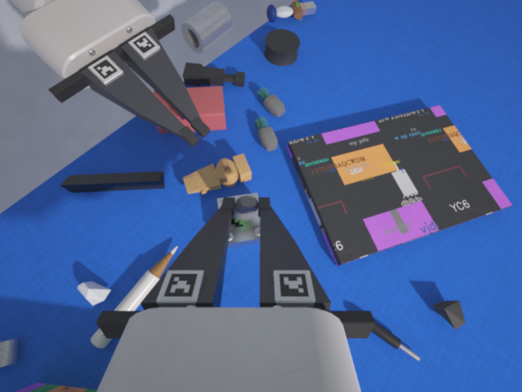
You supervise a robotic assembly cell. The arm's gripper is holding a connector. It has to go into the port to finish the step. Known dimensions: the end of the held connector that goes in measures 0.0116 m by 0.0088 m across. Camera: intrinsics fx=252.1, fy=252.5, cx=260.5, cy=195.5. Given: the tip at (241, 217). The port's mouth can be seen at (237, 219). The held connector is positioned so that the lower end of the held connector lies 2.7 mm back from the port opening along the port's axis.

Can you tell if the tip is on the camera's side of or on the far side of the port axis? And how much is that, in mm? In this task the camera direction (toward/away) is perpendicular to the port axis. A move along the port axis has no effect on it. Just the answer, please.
0.4 mm to the far side

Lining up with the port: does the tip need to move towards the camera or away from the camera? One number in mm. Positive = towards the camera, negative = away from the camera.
0.4

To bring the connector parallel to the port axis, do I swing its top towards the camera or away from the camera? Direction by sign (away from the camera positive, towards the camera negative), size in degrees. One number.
-1
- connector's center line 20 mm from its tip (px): (244, 209)
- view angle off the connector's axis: 20 degrees
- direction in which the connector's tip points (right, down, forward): [-0.21, 0.40, 0.89]
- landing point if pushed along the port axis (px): (241, 218)
